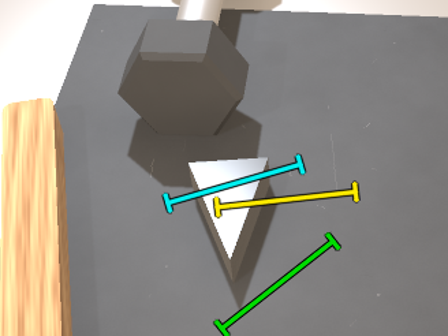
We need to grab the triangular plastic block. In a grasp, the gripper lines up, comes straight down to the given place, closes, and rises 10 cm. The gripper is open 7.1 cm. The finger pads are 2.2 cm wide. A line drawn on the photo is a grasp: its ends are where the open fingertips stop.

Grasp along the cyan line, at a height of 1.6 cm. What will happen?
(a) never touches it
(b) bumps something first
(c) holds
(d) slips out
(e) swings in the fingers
c
